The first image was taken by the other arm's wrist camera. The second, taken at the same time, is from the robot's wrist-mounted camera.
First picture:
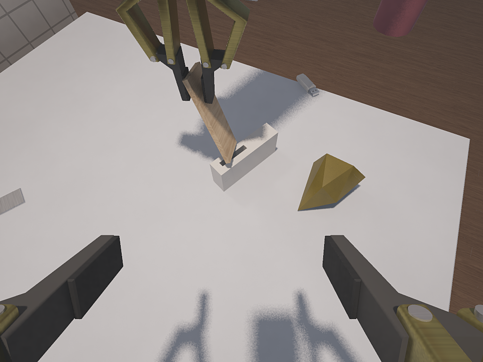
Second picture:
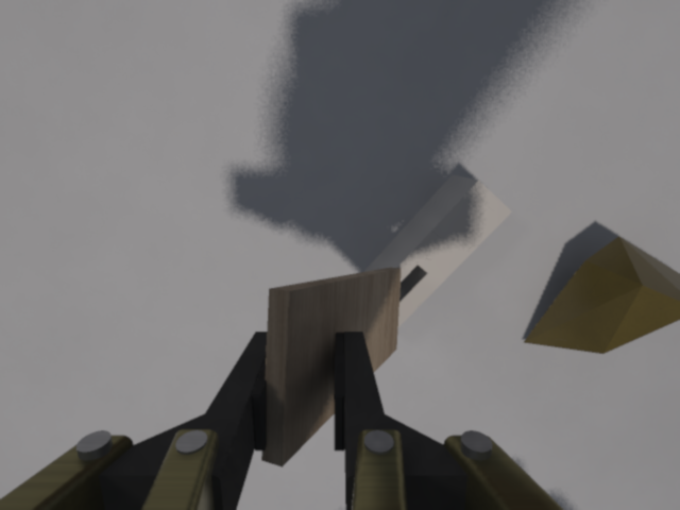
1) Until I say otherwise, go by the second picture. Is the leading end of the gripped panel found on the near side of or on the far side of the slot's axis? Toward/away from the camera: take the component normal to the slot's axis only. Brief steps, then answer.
The second picture: tip at (393, 308), slot at (394, 298)
The first picture: tip at (231, 152), slot at (233, 155)
Let g be the gap along the axis, d the offset away from the second picture's camera, and s the offset to the right in the second picture
s ≈ -1.9 mm
In the second picture it looks 4.1 mm out along the axis: 0.4 g + 0.92 d + 0.01 s = 4.1
In the first picture it looks 3.3 mm out along the axis: 0.57 g - 0.82 d + 0.08 s = 3.3
Solving: g = 7.7 mm, d = 1.1 mm
Answer: Far side
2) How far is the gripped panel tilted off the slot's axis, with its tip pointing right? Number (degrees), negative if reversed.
16
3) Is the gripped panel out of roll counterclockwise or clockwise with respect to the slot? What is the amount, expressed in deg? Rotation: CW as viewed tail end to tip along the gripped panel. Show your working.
Across its tip, its midline runs from (391, 348) to (395, 267)
Matched to the slot, that would run from (367, 335) to (421, 279)
So it's rolled about 40° counterclockwise
Answer: 40° counterclockwise
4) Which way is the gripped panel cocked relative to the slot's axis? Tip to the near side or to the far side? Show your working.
Tip at (393, 308)
50 mm back along its center line: (356, 330)
If it were straight, that would be at (412, 370)
The difference has a component of 46.0 px to the near side
At about 2.71 px/mm, that's 46.0 / 2.71 = 17.0 mm
Its tail end leans asin(17.0 / 50) = 20° that way, so its tip points to the far side
Answer: Far side
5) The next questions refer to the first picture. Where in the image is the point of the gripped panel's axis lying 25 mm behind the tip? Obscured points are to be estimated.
(223, 135)
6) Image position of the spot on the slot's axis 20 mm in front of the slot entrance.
(232, 145)
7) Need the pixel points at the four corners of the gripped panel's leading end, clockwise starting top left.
(232, 142), (236, 142), (230, 163), (226, 163)
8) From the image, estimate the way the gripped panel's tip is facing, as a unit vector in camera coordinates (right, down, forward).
[0.34, 0.68, 0.65]
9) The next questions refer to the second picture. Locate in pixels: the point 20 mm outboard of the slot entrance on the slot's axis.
(400, 316)
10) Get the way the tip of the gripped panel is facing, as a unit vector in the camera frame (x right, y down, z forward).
[0.38, -0.01, 0.92]
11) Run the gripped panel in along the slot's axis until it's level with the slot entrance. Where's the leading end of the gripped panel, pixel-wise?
(391, 301)
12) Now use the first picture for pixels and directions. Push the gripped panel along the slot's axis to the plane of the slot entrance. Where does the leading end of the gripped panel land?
(231, 156)
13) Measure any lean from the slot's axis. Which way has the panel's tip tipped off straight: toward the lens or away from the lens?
Toward the lens, by 19°.
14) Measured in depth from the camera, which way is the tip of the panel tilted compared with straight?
Toward the camera
